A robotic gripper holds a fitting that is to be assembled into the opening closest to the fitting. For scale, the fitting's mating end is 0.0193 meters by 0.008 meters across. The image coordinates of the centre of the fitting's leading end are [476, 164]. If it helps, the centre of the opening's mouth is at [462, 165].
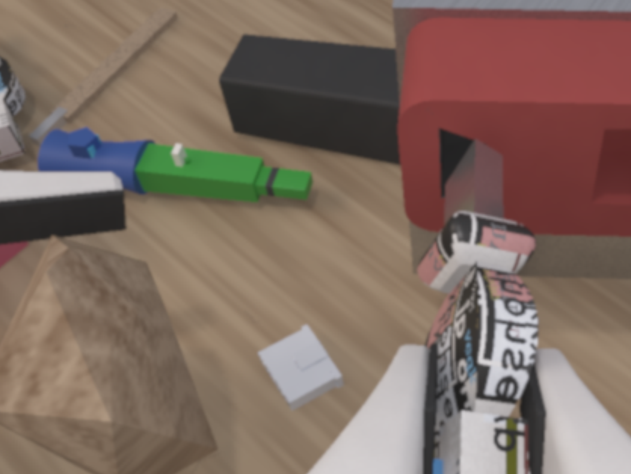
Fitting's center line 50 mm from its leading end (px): [473, 371]
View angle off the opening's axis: 46°
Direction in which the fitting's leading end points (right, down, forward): [0.02, -0.90, 0.43]
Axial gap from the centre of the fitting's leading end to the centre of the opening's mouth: 3.4 mm
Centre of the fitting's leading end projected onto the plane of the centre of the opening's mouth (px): [476, 154]
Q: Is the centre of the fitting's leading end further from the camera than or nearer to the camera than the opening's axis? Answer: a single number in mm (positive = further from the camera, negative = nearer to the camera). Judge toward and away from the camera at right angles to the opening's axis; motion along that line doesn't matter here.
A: -3.8
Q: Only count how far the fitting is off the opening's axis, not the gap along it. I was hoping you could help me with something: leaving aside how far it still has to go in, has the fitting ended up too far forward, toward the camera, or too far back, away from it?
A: forward
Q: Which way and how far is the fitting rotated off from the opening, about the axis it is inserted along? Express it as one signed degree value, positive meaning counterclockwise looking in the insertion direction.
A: -21°
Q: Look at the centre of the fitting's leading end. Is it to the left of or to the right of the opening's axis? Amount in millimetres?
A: Right, 3.1 mm
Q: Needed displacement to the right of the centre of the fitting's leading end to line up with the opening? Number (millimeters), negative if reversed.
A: -3.1
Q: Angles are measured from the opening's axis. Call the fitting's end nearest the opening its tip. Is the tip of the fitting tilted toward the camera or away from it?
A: toward
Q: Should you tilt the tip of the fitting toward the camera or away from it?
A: away
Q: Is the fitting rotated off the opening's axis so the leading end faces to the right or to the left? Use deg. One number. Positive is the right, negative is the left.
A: -1
